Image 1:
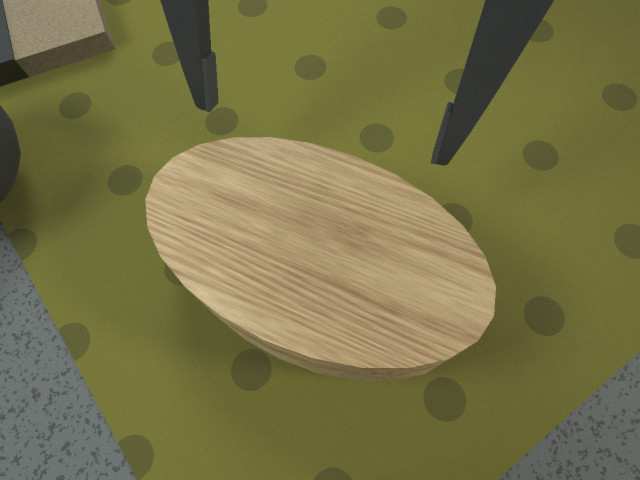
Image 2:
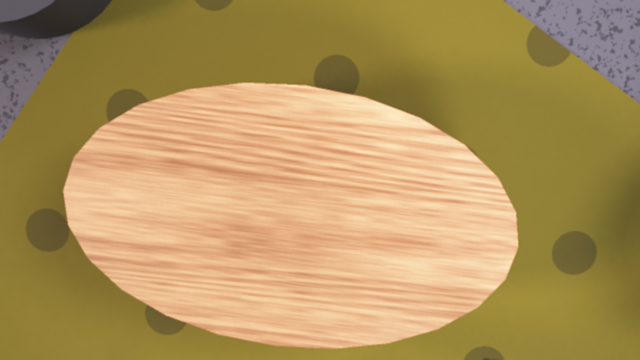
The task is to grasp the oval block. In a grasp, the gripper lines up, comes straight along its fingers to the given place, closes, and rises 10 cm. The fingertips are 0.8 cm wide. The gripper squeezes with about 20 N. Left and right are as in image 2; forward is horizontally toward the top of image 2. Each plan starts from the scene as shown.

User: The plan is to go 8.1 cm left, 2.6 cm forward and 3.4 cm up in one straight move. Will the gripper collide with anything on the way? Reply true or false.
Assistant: false

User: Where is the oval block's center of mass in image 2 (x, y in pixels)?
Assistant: (295, 207)

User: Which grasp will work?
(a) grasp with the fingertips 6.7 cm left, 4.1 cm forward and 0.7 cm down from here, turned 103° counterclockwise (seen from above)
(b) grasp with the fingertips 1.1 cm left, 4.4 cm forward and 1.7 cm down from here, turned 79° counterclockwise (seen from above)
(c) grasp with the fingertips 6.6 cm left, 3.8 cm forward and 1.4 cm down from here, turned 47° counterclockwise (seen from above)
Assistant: (b)

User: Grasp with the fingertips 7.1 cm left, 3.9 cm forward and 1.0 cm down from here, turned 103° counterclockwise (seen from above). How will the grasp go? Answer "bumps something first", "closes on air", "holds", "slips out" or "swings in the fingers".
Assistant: slips out

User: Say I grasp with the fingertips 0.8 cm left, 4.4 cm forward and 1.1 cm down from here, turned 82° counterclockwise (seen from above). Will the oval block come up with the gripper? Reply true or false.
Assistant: true

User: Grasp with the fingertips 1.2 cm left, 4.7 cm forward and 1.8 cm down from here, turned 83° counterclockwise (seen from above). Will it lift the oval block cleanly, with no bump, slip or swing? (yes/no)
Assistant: yes

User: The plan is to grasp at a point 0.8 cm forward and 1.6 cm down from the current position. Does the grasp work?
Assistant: No

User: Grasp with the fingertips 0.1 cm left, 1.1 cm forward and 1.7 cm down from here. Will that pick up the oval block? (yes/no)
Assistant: no

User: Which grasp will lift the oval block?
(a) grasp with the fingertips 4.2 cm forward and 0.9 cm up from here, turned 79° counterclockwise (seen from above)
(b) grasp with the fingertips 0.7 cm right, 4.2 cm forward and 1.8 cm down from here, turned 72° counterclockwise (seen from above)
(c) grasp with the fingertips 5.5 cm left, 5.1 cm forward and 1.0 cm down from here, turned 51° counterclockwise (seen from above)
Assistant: (b)

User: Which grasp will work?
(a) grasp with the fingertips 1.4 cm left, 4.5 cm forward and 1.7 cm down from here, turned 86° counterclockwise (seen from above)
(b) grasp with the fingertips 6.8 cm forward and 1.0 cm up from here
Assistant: (a)
